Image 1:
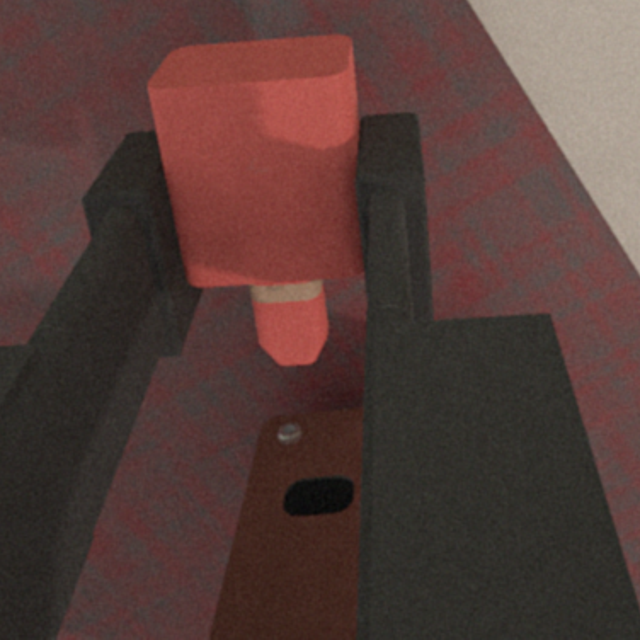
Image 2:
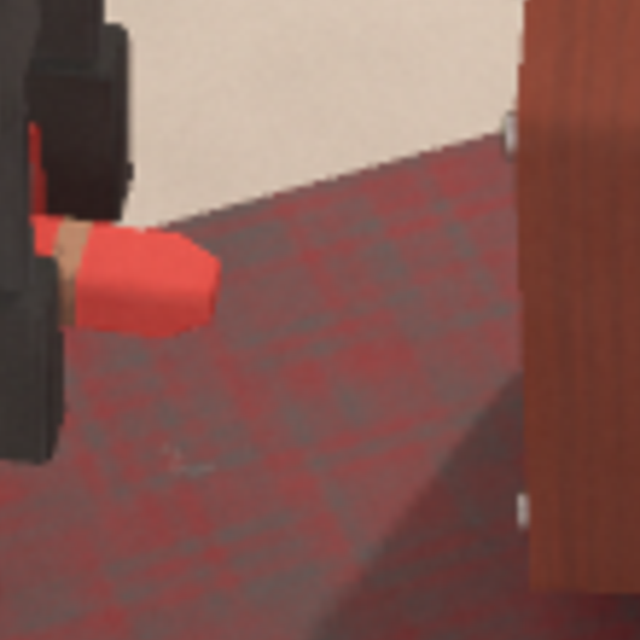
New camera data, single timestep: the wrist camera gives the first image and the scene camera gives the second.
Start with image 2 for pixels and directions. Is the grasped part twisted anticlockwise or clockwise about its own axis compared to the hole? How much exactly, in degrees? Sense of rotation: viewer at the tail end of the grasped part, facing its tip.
1° anticlockwise
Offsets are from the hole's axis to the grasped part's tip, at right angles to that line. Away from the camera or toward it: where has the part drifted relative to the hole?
Toward it
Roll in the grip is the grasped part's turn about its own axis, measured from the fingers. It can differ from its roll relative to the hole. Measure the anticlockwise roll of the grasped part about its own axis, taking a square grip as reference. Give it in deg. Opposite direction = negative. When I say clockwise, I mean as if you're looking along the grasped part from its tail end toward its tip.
0
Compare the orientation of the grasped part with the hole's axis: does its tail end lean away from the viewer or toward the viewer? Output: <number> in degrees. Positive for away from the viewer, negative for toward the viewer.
0
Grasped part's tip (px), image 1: (297, 355)
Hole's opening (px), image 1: (318, 495)
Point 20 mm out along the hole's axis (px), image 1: (295, 383)
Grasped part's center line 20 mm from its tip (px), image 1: (278, 228)
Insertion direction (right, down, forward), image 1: [0.15, 0.94, 0.32]
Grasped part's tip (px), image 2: (215, 291)
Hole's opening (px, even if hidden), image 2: (533, 346)
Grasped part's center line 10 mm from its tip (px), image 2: (97, 276)
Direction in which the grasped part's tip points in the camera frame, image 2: [0.99, 0.13, 0.03]
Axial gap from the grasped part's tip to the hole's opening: 2.70 cm
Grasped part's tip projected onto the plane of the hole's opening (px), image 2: (533, 300)
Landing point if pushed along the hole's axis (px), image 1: (329, 512)
